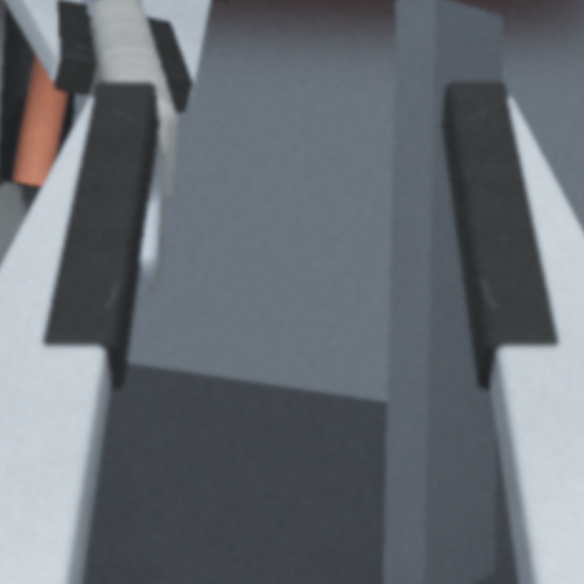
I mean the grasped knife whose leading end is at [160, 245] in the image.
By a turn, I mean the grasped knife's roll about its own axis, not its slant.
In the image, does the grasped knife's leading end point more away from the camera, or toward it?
Toward

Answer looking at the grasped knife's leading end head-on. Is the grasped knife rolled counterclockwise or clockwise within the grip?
Counterclockwise

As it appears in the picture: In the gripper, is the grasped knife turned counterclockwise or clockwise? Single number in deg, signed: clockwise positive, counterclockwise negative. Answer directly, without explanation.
-11

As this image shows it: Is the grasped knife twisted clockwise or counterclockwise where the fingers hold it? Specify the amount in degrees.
11° counterclockwise

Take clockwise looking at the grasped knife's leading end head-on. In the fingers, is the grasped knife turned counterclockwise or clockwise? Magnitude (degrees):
11° counterclockwise
